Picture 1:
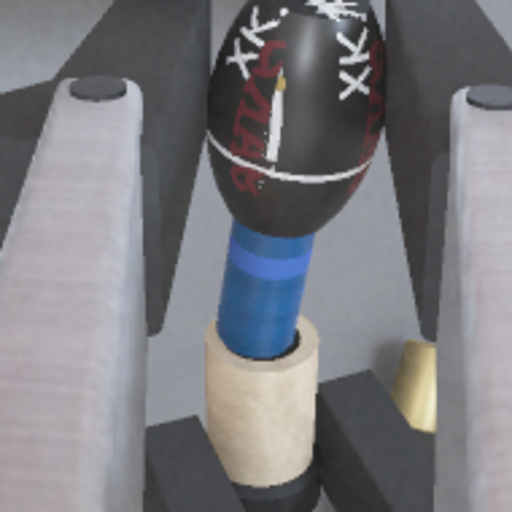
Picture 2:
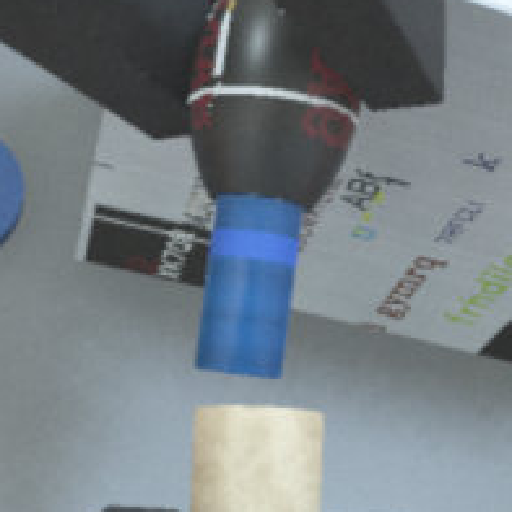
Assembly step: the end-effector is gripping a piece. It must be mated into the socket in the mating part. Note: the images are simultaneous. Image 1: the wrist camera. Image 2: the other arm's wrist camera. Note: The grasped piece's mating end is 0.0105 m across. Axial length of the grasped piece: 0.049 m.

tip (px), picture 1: (254,332)
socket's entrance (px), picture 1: (261,337)
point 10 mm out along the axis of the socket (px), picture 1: (263,278)
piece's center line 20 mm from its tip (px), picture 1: (276,211)
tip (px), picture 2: (237,374)
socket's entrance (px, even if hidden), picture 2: (259,411)
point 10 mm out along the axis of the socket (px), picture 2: (262,330)
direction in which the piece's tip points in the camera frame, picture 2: [-0.13, 0.99, 0.05]
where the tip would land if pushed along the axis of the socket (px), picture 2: (235,408)
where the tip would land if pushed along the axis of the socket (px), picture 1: (254,356)
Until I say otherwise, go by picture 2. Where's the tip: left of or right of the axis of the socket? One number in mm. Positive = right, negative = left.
-2.8
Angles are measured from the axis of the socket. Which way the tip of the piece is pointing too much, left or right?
It points too much to the left.
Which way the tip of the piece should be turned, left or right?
It should be turned to the right.
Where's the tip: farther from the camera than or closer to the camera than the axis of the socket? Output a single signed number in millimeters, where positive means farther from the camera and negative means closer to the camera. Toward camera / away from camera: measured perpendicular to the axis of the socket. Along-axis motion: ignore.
-3.5
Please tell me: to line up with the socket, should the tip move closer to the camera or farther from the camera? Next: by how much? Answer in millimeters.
3.5 mm farther
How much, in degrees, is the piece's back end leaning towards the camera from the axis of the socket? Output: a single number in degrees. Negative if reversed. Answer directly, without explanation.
+6
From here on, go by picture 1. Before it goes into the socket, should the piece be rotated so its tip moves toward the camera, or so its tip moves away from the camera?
It should be rotated so its tip moves toward the camera.
